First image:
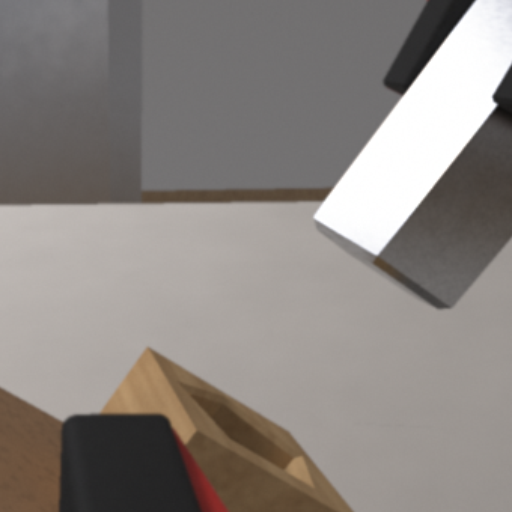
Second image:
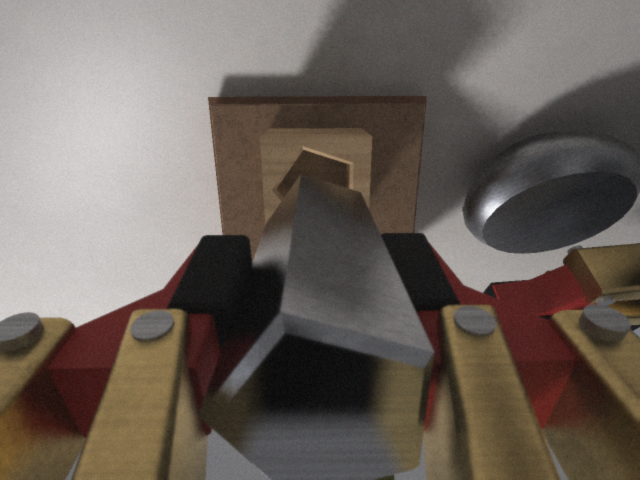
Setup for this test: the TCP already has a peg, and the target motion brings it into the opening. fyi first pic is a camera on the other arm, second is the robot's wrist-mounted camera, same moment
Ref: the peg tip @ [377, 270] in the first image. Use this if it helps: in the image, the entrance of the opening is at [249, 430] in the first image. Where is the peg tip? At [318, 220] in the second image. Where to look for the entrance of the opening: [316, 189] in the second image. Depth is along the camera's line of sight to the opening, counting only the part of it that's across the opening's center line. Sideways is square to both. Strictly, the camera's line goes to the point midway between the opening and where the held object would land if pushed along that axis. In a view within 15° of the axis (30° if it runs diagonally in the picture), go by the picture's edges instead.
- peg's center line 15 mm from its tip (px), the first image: [449, 180]
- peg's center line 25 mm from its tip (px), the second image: [319, 266]
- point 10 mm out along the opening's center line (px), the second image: [317, 197]
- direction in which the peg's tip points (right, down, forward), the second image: [-0.02, -0.37, 0.93]
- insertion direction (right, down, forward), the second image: [-0.02, -0.37, 0.93]
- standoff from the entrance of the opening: 30 mm
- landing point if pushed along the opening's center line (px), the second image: [316, 189]
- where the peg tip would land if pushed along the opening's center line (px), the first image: [249, 430]
